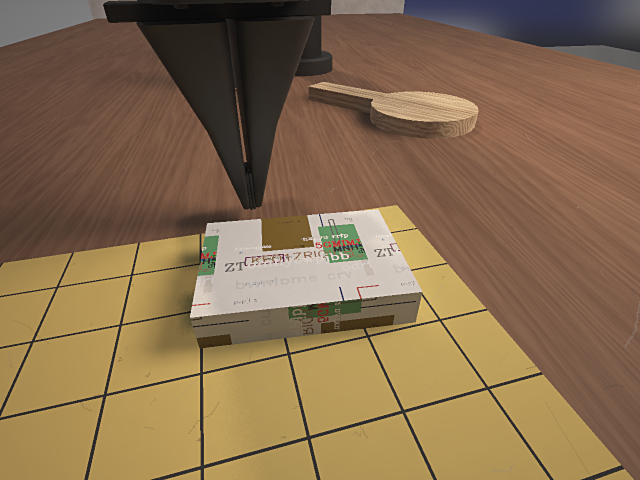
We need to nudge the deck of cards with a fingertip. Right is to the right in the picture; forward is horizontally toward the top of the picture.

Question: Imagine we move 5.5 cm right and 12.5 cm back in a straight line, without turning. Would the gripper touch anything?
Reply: Yes.
